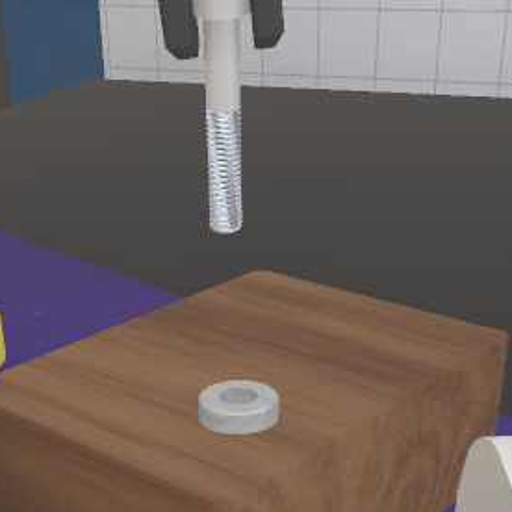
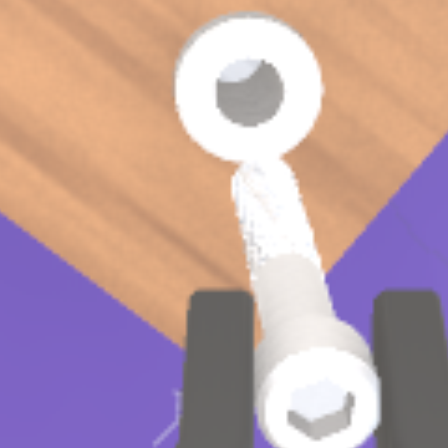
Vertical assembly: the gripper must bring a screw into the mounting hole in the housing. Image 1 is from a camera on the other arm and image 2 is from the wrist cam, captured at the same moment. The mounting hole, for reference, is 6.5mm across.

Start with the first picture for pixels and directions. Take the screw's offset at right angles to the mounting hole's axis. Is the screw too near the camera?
Yes
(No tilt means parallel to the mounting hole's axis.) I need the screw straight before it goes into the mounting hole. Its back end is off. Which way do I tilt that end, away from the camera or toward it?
Away from the camera.
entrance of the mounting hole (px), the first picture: [238, 395]
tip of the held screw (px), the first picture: [225, 226]
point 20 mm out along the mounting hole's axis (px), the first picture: [236, 279]
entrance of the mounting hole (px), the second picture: [249, 92]
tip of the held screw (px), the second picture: [263, 183]
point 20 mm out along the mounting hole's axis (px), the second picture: [271, 141]
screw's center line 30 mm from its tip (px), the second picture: [311, 370]
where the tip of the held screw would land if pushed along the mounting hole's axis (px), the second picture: [233, 105]
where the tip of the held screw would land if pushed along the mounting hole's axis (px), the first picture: [229, 398]
